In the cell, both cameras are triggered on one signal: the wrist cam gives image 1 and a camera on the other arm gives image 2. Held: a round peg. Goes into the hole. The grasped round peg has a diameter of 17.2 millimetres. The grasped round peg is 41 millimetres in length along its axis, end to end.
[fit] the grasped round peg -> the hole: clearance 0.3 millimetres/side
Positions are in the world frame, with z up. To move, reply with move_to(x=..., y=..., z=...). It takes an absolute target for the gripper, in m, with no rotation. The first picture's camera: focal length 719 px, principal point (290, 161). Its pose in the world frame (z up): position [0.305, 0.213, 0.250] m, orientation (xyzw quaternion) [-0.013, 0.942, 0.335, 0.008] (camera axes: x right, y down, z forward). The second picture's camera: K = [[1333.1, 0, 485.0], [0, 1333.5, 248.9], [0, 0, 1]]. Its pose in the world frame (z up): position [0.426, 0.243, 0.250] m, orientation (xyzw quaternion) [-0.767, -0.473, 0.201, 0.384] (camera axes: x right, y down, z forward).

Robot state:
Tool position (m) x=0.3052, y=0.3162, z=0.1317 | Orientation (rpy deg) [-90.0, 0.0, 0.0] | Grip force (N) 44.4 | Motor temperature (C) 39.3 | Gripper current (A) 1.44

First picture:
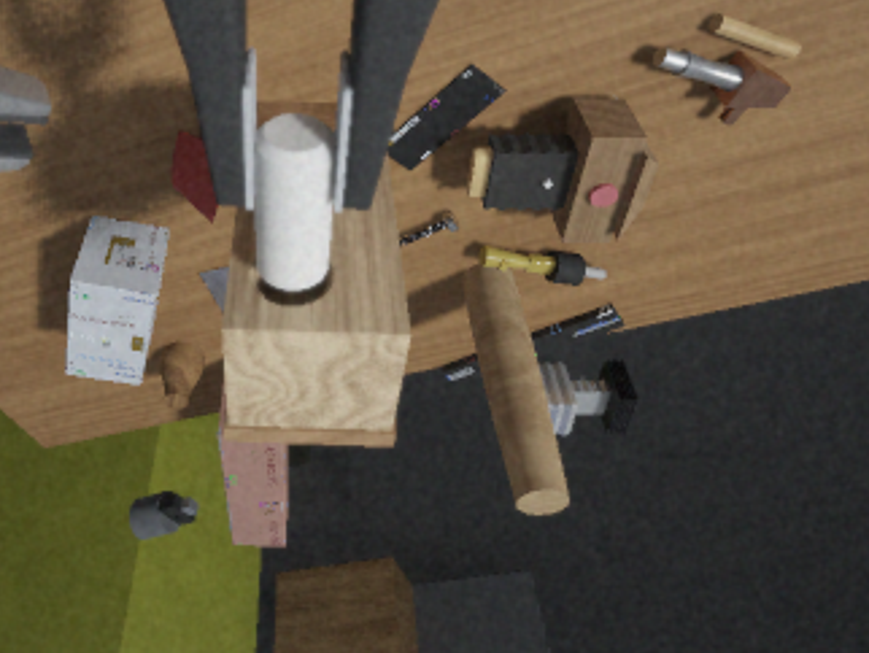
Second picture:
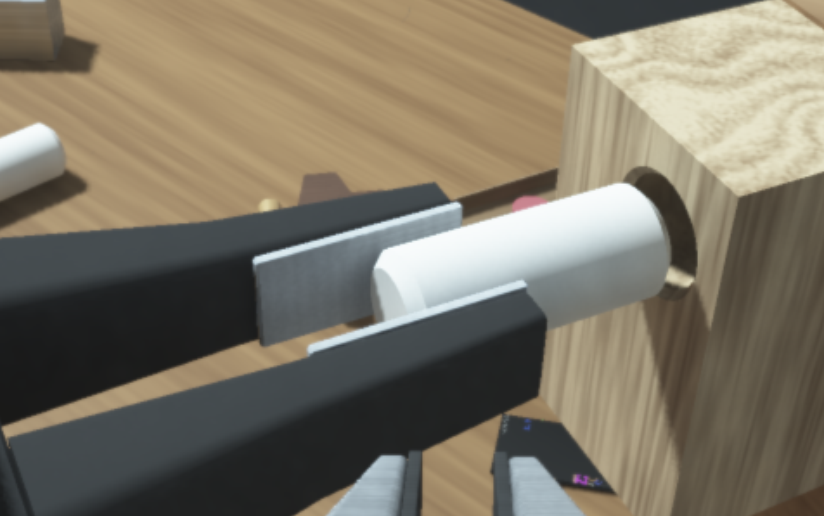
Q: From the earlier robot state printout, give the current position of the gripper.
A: x=0.3052, y=0.3162, z=0.1317
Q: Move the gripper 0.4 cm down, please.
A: move_to(x=0.3052, y=0.3162, z=0.1277)
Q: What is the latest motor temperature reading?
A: 39.3 C
